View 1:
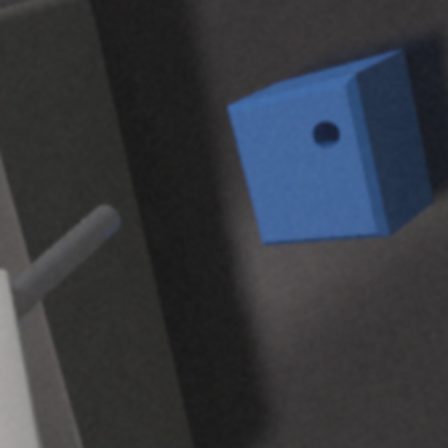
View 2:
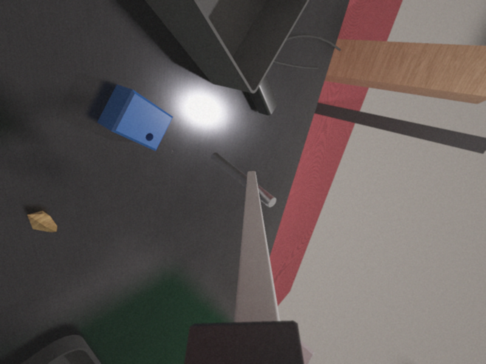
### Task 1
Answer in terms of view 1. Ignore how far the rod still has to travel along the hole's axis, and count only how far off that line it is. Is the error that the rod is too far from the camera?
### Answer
Yes

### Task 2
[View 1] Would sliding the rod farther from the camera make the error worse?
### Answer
Yes

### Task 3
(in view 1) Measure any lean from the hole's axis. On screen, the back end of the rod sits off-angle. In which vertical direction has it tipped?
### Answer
Down

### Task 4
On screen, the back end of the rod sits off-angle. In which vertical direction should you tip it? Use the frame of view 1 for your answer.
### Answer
Up

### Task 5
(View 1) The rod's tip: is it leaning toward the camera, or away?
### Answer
away

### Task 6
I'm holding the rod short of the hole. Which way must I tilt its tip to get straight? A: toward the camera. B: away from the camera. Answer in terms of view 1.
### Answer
A

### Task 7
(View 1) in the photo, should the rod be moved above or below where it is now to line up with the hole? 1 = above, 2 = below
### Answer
2
